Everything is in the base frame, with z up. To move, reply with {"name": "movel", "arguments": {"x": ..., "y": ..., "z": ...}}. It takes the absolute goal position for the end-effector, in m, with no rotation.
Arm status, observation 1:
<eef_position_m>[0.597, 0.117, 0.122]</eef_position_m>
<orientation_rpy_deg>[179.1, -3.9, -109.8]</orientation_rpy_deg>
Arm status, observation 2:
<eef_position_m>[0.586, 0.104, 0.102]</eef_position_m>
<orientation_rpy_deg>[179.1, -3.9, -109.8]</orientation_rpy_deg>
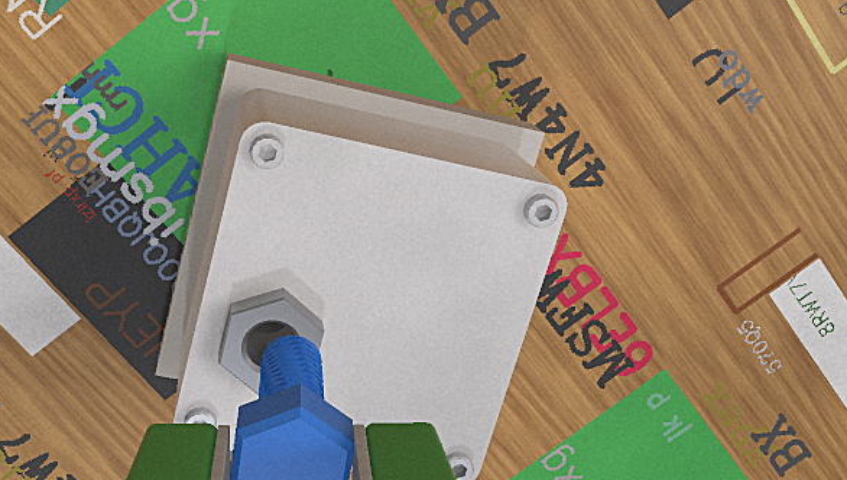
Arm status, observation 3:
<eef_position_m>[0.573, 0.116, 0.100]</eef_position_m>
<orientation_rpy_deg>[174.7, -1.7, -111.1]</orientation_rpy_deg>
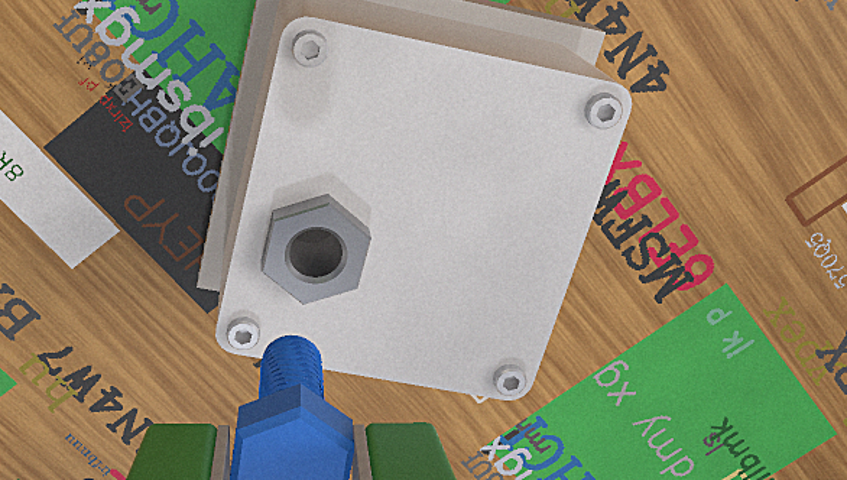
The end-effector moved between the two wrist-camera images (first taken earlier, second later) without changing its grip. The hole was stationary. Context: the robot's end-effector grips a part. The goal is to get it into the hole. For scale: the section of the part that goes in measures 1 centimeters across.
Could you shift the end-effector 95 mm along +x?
{"name": "movel", "arguments": {"x": 0.668, "y": 0.116, "z": 0.100}}
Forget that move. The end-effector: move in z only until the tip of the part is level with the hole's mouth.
{"name": "movel", "arguments": {"x": 0.573, "y": 0.116, "z": 0.073}}
